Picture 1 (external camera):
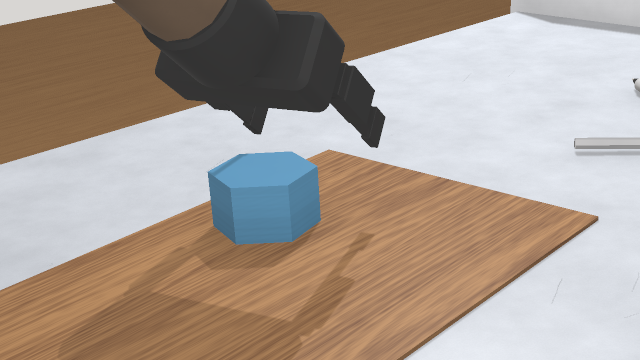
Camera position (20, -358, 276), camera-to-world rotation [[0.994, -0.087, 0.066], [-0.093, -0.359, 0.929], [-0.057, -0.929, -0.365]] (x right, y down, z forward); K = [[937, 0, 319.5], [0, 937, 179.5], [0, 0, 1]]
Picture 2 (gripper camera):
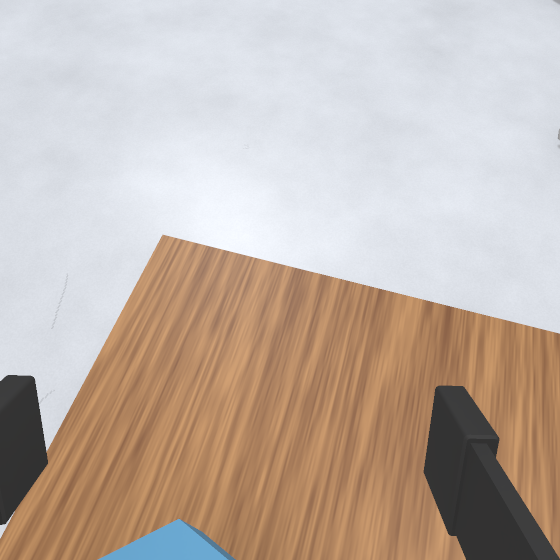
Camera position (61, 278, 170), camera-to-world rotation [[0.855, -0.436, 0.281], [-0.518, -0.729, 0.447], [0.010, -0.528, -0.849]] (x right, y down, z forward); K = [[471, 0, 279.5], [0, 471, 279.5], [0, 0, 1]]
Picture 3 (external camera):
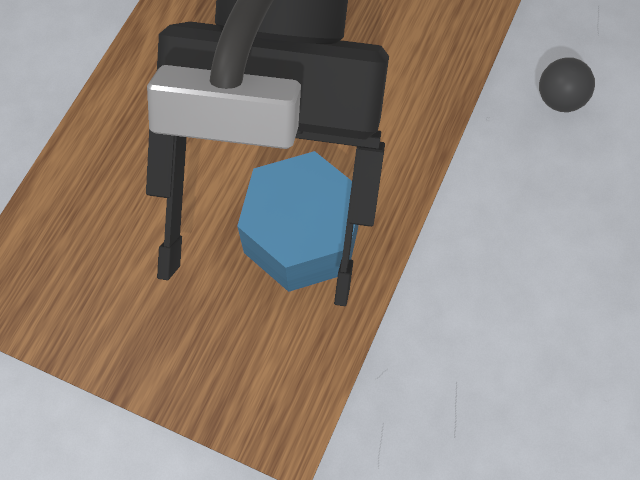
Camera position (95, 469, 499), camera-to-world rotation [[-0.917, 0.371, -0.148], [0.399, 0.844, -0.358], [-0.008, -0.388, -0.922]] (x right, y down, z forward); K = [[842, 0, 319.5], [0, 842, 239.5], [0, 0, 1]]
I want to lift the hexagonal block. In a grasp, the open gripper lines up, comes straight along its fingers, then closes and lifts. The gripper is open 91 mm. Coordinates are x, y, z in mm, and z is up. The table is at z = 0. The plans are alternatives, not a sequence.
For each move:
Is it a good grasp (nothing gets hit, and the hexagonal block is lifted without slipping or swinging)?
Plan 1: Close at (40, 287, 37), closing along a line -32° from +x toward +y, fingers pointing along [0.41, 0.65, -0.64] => Yes.
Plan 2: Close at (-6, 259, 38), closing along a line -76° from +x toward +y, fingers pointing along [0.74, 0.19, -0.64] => No.
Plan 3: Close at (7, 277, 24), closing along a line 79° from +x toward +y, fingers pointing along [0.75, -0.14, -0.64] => Yes.
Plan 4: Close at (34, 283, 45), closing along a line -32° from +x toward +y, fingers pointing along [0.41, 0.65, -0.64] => Yes.
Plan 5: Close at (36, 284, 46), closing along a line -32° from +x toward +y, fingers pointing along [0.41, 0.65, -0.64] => Yes.
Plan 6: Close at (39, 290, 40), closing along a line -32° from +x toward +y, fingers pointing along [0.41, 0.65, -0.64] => Yes.
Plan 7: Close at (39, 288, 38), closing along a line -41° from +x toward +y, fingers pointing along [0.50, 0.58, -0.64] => Yes.
